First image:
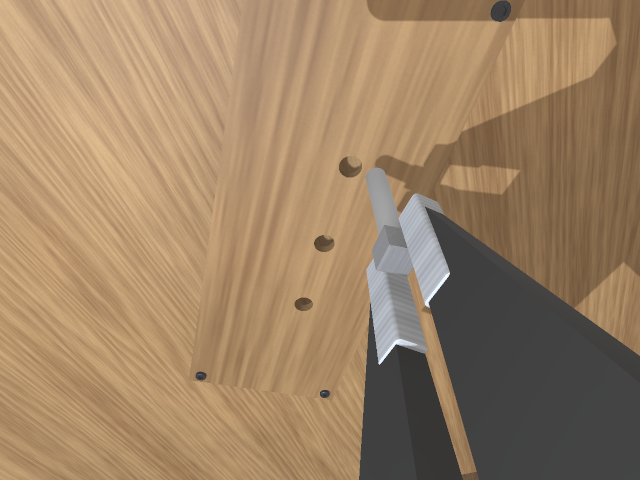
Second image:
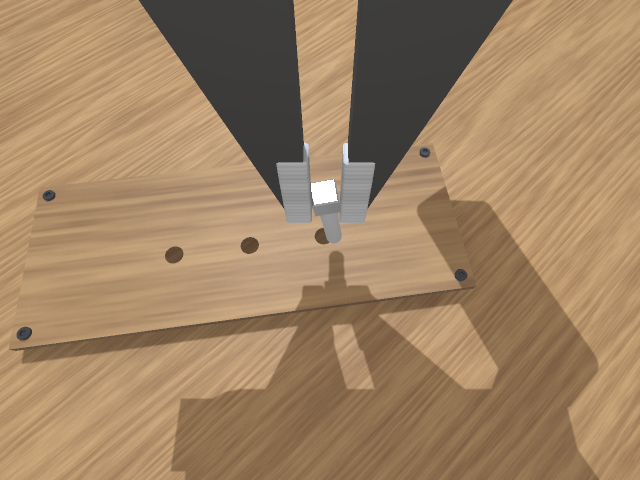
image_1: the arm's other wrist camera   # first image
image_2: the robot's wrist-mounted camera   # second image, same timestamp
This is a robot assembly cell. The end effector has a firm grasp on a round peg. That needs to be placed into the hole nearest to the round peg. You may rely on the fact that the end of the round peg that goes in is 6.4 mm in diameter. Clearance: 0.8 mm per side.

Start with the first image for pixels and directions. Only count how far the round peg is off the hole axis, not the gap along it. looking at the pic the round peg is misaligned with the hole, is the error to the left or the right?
to the right
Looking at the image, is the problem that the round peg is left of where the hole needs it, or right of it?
It's right of it.
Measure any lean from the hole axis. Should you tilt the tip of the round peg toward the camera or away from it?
away
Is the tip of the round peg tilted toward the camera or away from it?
toward
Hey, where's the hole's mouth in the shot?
[350, 166]
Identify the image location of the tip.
[375, 176]
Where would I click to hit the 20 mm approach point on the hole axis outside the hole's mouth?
[356, 192]
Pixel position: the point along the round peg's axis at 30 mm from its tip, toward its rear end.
[392, 237]
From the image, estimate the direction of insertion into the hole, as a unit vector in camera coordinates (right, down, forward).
[-0.03, -0.55, 0.84]
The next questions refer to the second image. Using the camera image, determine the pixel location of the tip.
[334, 236]
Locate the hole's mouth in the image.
[323, 236]
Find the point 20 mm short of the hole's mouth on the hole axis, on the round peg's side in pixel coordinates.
[323, 215]
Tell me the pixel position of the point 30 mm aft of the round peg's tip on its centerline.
[326, 204]
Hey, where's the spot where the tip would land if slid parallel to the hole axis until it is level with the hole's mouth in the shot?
[333, 247]
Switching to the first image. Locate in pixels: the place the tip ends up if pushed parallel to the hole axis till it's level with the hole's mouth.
[370, 161]
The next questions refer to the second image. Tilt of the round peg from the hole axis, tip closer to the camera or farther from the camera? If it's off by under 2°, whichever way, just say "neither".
farther
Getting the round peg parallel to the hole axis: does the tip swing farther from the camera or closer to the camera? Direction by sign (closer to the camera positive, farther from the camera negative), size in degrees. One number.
+3
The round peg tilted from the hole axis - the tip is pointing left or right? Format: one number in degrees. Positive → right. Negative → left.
+6
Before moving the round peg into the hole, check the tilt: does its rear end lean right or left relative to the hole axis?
left
